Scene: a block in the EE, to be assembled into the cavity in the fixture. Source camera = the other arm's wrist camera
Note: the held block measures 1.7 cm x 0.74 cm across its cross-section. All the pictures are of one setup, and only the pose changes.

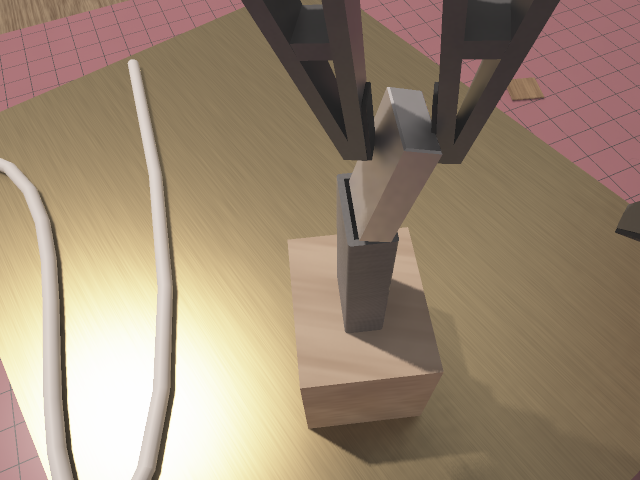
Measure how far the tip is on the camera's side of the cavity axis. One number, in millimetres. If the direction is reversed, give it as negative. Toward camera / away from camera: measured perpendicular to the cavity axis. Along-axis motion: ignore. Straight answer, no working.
3.1
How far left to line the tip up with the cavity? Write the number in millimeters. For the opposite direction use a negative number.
0.6
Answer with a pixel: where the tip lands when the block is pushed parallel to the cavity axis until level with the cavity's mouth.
[368, 217]
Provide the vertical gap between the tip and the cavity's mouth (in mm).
2.0

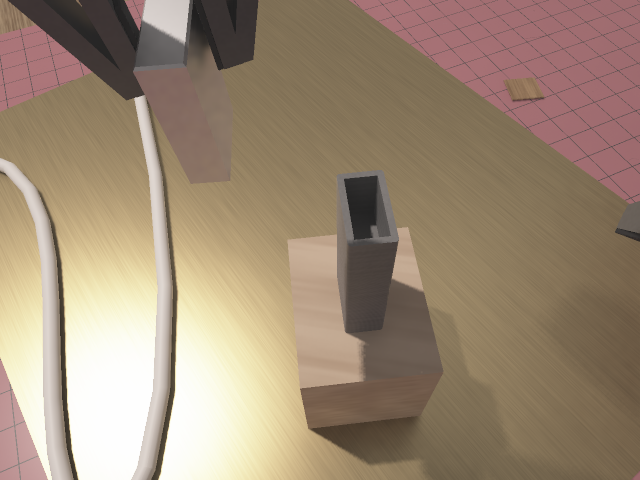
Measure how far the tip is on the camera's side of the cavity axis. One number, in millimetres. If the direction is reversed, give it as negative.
0.5
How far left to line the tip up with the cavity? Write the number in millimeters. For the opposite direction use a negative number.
-31.0
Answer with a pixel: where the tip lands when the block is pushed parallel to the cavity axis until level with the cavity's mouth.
[235, 220]
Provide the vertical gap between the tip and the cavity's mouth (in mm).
24.7

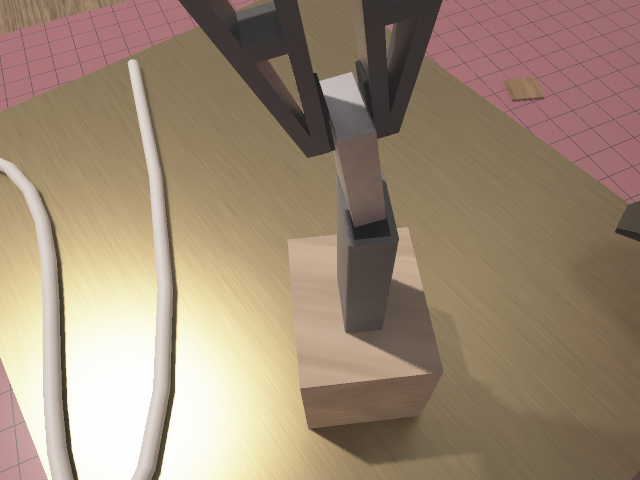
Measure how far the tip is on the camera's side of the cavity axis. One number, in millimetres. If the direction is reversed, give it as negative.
-1.3
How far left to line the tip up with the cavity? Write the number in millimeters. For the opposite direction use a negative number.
-1.4
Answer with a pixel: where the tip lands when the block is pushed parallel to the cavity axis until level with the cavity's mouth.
[360, 201]
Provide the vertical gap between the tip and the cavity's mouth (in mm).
2.4

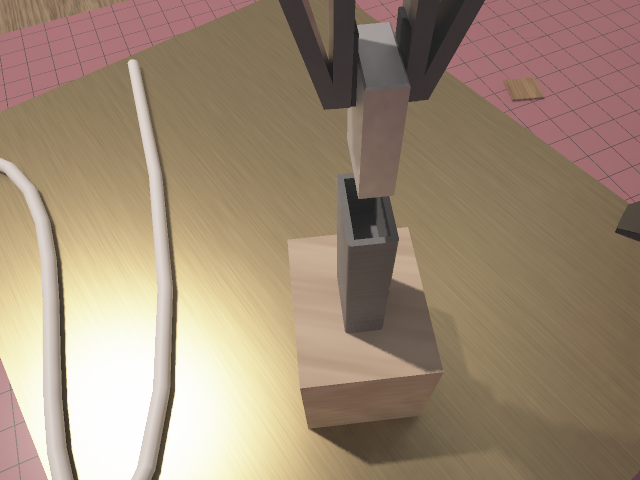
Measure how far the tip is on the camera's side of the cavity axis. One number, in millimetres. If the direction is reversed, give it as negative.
0.0
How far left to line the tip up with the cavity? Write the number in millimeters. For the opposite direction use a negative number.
0.0
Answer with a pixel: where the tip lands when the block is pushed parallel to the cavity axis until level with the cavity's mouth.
[366, 206]
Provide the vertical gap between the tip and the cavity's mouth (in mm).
13.8

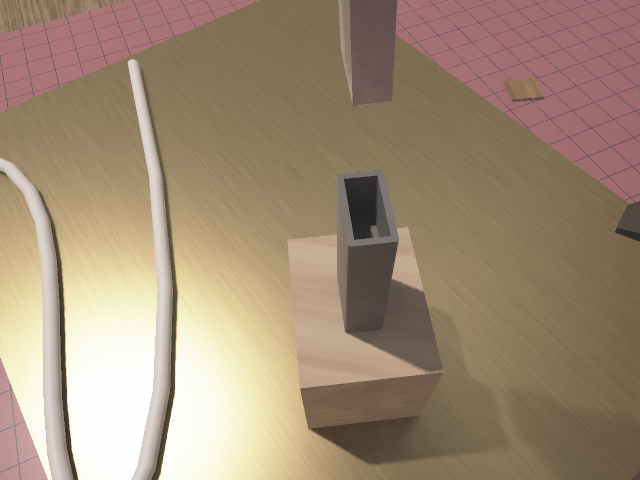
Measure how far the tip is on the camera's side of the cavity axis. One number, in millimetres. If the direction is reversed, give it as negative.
-8.8
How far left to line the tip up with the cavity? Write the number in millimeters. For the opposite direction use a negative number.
-2.1
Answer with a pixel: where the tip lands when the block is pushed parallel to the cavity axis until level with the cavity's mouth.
[359, 177]
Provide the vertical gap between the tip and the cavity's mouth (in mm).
30.3

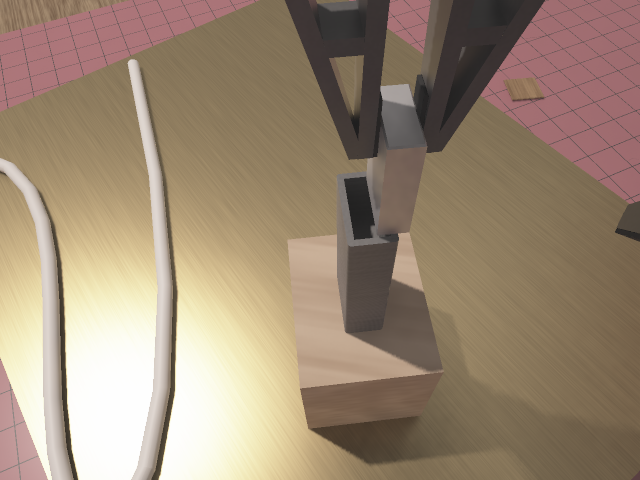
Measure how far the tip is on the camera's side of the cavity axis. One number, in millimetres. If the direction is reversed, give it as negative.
-0.8
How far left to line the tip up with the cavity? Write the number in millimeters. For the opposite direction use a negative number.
4.7
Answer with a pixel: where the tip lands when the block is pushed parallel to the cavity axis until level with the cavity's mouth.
[386, 205]
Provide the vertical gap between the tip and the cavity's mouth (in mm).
0.2
